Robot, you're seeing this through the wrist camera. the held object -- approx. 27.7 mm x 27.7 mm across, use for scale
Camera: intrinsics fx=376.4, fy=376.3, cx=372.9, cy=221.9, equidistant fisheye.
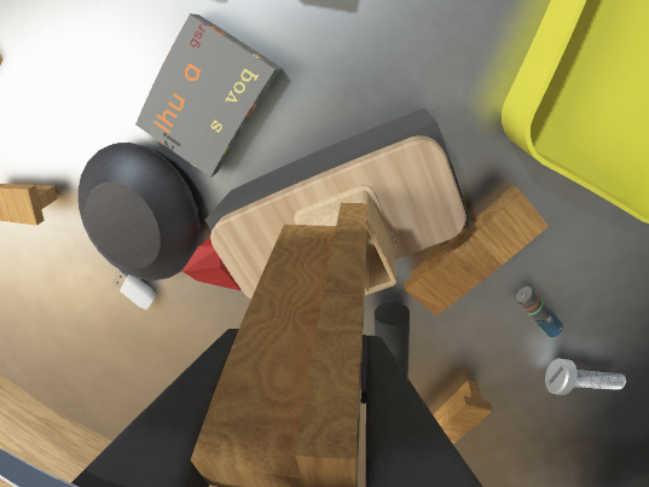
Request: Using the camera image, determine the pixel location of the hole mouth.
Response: [343, 265]
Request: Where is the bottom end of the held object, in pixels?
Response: [325, 239]
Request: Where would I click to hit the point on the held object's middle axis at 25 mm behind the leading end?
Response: [315, 284]
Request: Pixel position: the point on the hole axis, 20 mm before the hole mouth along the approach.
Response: [339, 297]
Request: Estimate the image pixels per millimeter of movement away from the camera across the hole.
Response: 2.2
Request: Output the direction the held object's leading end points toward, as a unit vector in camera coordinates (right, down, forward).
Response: [0.01, -0.46, 0.89]
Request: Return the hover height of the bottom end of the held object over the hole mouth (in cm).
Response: 1.1
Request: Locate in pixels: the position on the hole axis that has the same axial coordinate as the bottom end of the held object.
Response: [341, 282]
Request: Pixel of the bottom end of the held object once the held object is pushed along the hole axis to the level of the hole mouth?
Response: [328, 224]
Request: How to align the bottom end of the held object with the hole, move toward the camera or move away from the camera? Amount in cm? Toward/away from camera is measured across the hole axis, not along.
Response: 1.6 cm away
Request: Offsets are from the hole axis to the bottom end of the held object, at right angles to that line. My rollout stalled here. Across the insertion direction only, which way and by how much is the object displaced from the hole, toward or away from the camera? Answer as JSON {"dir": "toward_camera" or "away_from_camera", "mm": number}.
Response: {"dir": "toward_camera", "mm": 16}
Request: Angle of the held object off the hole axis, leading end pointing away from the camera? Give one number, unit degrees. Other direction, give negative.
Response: -2
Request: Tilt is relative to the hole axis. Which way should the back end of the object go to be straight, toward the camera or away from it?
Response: Toward the camera, by 2°.
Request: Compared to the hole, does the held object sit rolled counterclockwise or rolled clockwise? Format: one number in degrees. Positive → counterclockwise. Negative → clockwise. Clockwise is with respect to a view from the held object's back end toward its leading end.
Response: -24
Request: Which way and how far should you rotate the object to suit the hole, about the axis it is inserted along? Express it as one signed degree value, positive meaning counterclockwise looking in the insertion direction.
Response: +24°
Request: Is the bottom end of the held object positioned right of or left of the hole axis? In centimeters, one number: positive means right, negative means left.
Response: -0.8
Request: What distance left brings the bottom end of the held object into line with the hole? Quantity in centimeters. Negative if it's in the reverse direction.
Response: -0.8
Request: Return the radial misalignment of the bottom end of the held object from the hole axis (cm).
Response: 1.8
